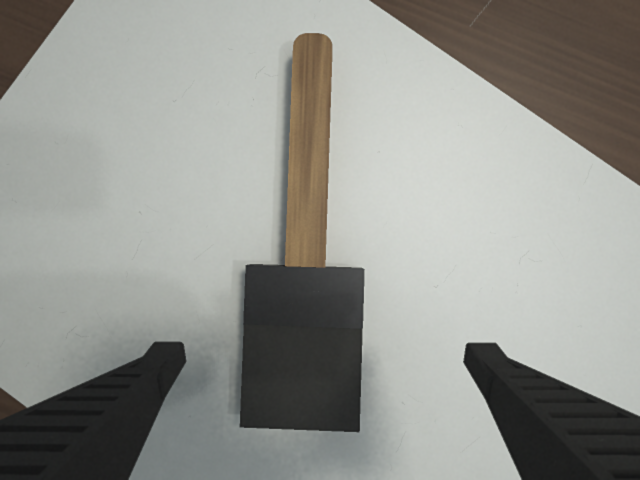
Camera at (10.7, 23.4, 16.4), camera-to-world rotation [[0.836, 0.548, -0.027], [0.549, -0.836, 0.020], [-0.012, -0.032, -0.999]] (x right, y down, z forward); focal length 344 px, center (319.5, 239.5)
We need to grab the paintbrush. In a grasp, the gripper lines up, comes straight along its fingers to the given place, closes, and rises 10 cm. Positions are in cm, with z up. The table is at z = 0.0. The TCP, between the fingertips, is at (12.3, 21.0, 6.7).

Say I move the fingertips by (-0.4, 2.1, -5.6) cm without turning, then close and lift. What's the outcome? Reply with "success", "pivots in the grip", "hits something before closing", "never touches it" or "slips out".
hits something before closing

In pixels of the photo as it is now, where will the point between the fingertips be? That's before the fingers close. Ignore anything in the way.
(342, 270)

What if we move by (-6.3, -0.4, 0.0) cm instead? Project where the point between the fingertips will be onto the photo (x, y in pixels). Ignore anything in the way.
(132, 242)

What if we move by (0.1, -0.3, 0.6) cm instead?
(321, 372)

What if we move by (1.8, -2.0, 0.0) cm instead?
(337, 449)
